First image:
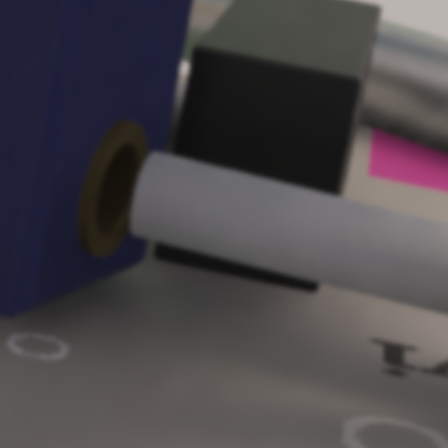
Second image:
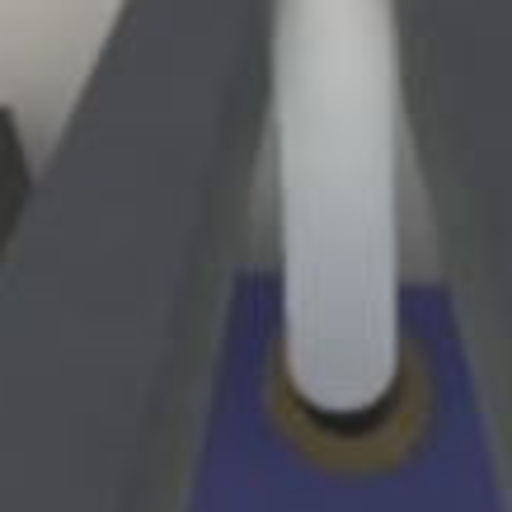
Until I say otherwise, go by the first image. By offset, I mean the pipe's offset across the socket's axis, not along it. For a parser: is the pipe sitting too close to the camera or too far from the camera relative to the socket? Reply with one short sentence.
It is too far from the camera.

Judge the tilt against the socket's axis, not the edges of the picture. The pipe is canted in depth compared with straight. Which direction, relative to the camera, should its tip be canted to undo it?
Away from the camera
